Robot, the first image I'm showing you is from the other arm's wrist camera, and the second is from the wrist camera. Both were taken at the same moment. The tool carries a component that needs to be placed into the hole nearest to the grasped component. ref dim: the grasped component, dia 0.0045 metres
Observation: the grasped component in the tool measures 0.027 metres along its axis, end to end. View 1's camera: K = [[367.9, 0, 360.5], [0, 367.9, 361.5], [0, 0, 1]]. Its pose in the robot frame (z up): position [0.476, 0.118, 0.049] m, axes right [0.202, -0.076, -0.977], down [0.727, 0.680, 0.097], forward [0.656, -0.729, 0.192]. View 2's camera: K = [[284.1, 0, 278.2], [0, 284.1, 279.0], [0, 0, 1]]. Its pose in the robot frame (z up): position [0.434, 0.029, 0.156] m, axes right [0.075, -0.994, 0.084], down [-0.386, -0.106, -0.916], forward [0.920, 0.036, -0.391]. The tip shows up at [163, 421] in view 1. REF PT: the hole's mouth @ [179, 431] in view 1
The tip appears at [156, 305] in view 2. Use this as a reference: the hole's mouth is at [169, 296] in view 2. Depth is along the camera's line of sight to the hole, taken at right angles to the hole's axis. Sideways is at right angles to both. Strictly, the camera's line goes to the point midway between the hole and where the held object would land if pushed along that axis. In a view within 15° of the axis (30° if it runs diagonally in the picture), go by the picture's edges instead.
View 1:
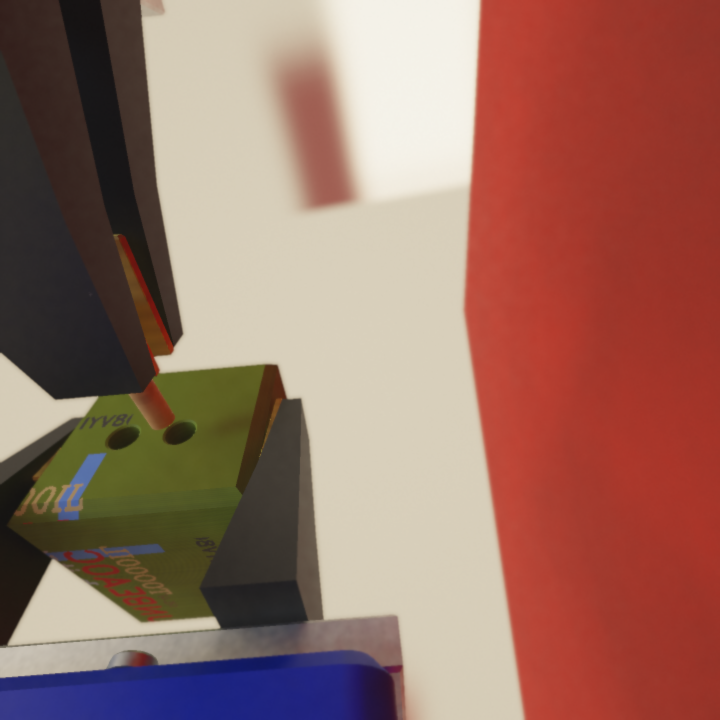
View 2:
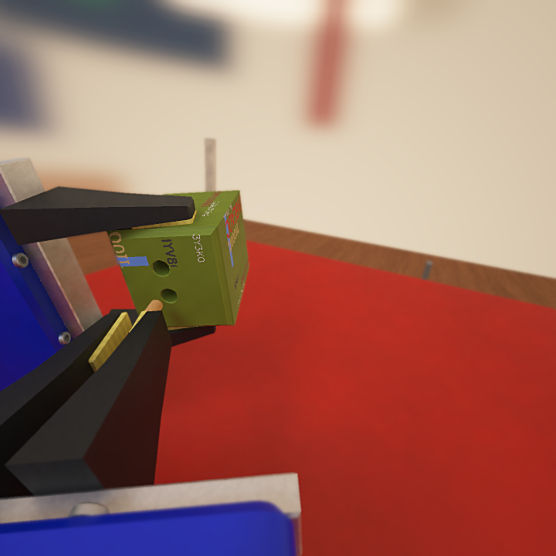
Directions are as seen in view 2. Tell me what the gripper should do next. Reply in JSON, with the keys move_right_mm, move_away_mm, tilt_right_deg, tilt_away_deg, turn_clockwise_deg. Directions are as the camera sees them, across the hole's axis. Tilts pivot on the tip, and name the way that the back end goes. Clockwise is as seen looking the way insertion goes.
{"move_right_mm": 2.0, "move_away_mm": -1.5, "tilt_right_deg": 0, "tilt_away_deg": 4, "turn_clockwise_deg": 0}
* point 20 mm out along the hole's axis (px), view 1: [136, 357]
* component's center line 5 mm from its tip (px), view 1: [151, 402]
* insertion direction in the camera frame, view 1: [0.07, 0.77, 0.63]
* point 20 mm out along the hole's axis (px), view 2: [147, 329]
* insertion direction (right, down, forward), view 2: [0.02, -0.50, 0.86]
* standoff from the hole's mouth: 6.0 mm
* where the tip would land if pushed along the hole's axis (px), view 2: [162, 296]
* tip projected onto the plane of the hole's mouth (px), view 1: [175, 441]
